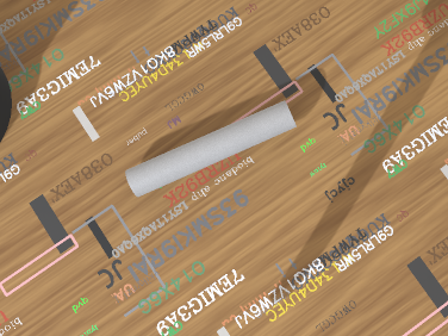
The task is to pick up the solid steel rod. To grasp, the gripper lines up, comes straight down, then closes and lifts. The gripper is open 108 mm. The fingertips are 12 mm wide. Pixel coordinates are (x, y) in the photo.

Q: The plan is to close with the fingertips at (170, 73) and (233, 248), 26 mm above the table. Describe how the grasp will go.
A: The fingers miss it, and close on air.
